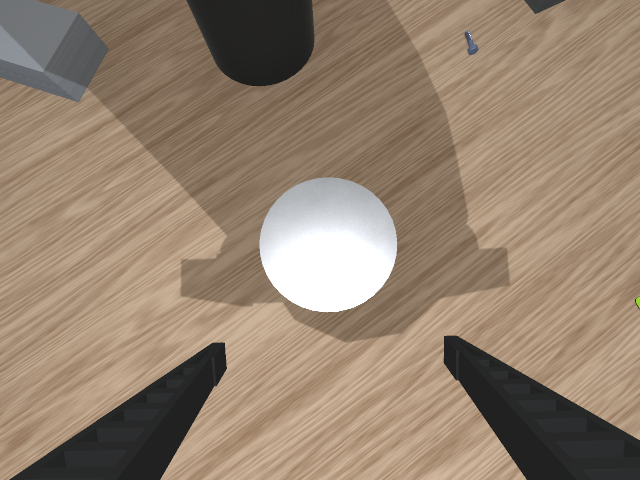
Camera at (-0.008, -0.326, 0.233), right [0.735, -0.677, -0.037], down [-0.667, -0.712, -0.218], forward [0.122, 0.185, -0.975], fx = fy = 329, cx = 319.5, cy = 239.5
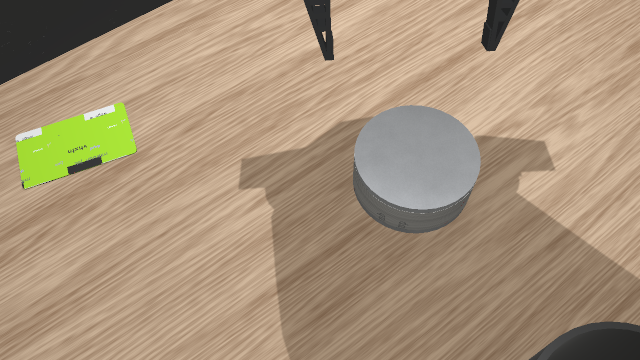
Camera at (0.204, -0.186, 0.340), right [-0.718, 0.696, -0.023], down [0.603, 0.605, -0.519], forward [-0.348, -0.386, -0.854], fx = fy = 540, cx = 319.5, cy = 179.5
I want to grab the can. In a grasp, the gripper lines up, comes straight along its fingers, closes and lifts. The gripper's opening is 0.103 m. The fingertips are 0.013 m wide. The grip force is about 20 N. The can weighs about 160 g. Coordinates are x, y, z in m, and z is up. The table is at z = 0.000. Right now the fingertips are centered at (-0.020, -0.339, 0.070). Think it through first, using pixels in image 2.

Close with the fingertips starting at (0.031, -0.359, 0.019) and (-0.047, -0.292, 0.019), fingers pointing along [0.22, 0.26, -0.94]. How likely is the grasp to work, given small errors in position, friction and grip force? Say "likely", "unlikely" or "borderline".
Open fingertips: (335, 122) and (472, 114)
Their height above the table: 0.019 m
Way in: clear.
The fingers overlap it by 0.015 m from their tips.
They meet a corner or a slope.
That's too steep for friction to hold.
Answer: unlikely
